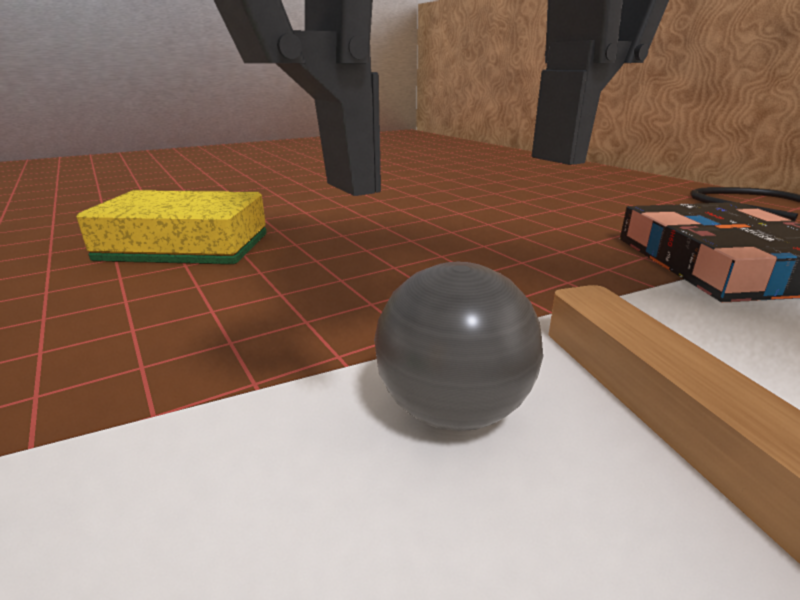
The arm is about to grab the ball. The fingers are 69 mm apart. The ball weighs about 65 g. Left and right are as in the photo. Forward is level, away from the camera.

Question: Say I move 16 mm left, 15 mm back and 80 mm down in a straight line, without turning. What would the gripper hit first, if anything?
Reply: The ball
